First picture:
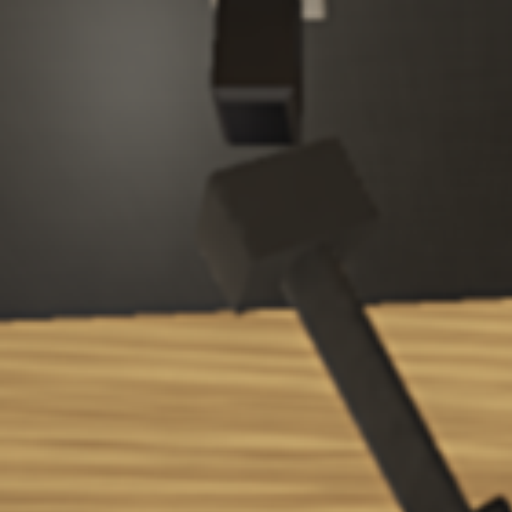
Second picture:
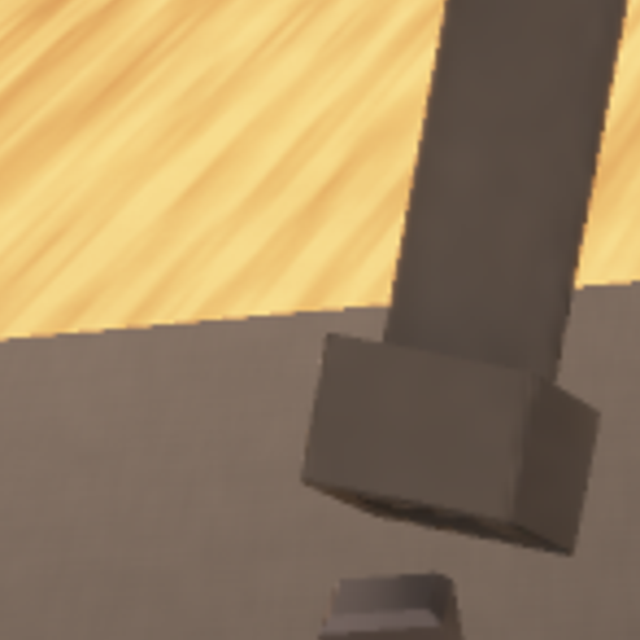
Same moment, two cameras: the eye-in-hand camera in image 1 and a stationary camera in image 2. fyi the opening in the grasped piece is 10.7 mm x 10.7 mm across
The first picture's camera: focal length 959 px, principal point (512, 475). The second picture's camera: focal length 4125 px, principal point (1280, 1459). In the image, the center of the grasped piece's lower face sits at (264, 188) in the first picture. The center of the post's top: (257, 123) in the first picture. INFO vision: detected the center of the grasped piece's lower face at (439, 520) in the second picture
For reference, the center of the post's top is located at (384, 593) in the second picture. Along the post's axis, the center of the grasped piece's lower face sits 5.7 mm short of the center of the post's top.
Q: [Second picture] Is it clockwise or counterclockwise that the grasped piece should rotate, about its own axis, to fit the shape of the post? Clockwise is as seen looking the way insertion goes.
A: counterclockwise
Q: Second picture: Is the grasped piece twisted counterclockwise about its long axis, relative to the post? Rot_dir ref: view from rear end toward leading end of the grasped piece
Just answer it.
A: no
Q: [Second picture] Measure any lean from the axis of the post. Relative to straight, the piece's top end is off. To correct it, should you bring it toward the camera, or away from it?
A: toward
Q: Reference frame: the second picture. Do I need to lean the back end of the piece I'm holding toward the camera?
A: Yes.
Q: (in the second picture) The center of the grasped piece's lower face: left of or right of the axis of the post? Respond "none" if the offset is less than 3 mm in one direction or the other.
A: right
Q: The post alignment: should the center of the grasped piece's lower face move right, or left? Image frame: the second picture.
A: left
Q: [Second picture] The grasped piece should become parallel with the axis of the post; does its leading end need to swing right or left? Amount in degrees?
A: right, 20.4°
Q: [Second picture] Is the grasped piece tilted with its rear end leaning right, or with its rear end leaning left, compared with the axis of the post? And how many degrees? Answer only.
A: right, 20.4°
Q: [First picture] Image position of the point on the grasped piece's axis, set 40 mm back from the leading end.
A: (409, 461)
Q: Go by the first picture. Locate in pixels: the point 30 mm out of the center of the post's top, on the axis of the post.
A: (249, 328)
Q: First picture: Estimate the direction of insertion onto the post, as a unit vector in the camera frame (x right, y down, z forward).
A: [-0.07, -0.92, 0.38]
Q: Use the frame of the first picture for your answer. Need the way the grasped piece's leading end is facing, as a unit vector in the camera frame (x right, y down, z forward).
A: [-0.47, -0.88, 0.02]
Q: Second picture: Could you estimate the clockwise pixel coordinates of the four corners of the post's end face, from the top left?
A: (341, 579), (436, 572), (427, 608), (330, 615)
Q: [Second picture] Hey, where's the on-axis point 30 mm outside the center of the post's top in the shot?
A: (319, 225)
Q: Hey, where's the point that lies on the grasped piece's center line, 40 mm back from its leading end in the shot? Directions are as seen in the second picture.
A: (533, 19)
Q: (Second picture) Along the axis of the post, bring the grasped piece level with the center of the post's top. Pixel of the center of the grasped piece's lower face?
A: (450, 588)
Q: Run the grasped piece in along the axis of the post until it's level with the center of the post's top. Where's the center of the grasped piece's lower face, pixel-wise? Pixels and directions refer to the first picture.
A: (265, 153)
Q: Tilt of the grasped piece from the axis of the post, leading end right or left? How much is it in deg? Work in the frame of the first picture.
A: left, 28.8°
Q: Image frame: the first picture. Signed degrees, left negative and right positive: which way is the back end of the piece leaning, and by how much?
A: +28.8°
